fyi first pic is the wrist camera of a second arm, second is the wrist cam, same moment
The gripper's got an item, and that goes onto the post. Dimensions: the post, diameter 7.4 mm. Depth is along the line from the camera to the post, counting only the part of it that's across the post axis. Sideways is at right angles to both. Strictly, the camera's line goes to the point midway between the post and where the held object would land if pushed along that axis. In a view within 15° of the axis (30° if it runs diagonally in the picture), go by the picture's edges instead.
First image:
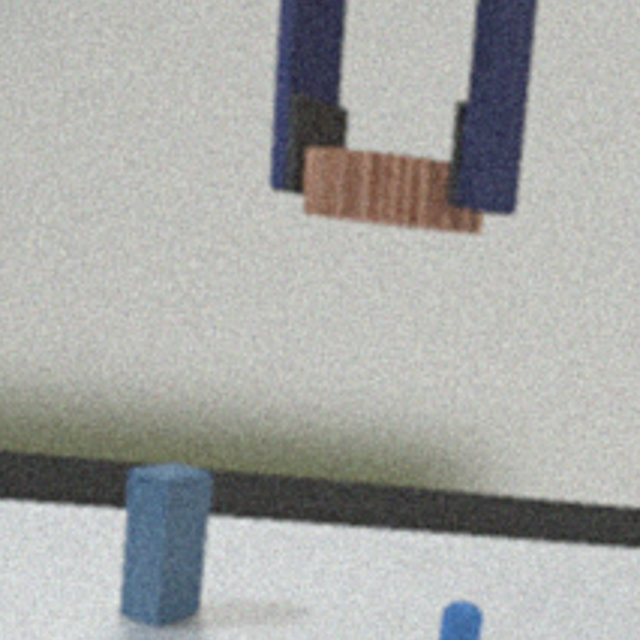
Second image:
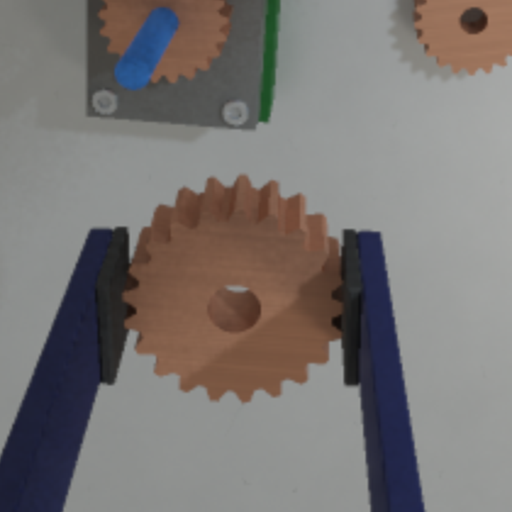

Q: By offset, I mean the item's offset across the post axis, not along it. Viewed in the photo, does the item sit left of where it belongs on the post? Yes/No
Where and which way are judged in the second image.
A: No
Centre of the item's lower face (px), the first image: (393, 224)
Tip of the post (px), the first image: (464, 604)
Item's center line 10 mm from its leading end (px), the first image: (398, 165)
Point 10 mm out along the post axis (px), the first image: (472, 550)
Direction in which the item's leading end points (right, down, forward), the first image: [-0.11, 0.97, 0.22]
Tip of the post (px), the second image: (131, 75)
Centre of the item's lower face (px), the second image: (238, 269)
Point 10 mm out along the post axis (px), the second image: (120, 92)
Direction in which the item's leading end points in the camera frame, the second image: [0.00, -0.32, 0.95]
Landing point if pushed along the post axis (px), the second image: (270, 114)
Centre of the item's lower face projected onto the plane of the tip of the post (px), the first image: (352, 556)

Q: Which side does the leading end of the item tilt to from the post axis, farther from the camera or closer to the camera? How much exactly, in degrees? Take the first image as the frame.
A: 1.6 degrees closer

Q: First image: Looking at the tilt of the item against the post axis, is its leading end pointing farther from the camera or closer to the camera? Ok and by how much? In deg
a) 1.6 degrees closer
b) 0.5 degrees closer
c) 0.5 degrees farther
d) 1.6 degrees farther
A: a
